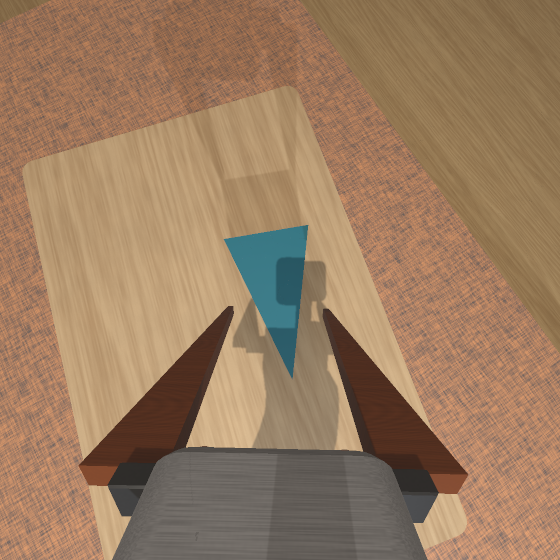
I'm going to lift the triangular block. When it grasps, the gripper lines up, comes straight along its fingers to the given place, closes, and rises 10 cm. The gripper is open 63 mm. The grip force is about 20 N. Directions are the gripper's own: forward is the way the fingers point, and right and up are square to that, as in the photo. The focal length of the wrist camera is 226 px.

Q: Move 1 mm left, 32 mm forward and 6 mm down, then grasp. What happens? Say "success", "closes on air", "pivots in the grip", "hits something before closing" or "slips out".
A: closes on air

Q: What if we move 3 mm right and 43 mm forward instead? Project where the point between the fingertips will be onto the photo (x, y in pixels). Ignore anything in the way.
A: (282, 286)

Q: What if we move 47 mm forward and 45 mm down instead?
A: (277, 325)
